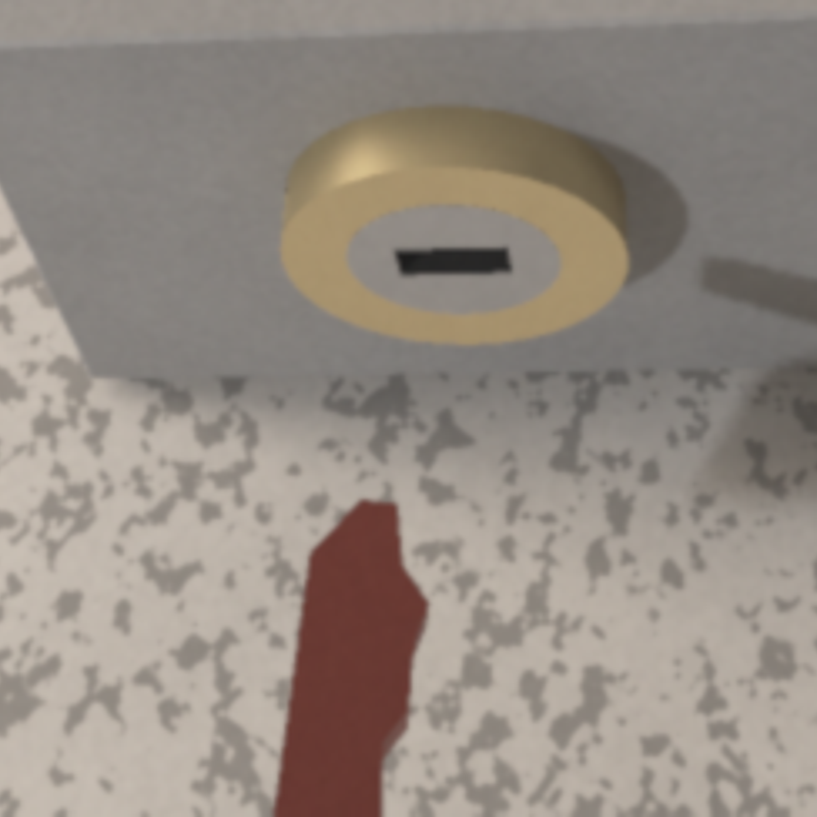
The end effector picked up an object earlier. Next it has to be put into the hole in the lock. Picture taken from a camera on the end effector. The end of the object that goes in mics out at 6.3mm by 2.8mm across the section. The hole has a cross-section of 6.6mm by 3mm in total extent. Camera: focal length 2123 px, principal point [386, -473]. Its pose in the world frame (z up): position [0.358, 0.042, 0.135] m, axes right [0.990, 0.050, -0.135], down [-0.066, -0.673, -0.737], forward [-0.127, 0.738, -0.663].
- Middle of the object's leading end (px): [378, 513]
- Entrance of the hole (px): [453, 260]
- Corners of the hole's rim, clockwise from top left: [393, 248], [508, 246], [513, 272], [400, 274]
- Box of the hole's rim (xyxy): [393, 246, 513, 274]
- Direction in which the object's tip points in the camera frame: [0.11, -0.65, 0.75]
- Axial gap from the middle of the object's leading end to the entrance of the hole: 16 mm
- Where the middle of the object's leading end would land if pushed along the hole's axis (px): [393, 232]
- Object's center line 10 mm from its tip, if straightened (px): [367, 726]
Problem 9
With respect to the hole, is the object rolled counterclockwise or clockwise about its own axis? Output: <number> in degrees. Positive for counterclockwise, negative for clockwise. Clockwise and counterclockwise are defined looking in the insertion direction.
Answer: -10
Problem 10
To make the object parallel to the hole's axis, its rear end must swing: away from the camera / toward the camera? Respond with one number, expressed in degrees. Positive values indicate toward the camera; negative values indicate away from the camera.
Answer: -1
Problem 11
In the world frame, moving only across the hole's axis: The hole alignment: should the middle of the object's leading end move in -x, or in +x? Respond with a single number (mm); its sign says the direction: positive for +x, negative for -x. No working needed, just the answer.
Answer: +3
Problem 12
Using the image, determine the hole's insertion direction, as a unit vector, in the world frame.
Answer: [0.00, 1.00, 0.00]
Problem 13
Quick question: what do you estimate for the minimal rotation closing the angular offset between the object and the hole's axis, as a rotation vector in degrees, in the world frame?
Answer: [2, 0, 4]
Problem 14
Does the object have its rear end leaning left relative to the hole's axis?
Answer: Yes
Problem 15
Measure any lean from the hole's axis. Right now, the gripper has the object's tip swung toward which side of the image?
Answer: Right
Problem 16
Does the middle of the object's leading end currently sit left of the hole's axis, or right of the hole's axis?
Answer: Left
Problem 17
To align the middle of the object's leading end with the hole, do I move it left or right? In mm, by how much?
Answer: Right, 4 mm
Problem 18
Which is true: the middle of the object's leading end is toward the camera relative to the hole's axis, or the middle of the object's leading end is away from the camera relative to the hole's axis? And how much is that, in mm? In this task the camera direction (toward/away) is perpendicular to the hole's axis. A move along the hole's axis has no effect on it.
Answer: Toward, 3 mm
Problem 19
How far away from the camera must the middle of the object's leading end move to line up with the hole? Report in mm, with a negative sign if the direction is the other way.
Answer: +3
